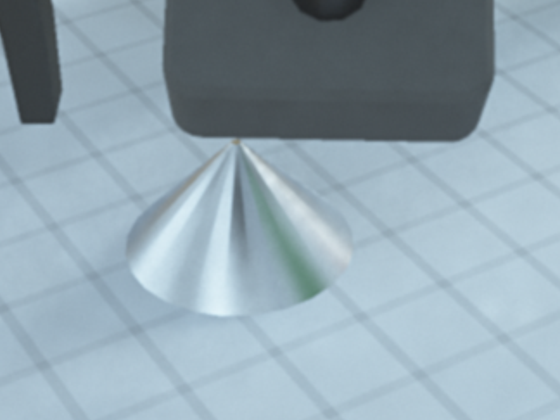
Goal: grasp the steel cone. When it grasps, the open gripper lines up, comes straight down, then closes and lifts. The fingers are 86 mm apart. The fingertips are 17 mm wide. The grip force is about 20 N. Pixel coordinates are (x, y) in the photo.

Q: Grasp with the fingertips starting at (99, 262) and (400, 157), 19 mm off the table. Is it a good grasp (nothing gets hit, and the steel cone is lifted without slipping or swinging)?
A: No.
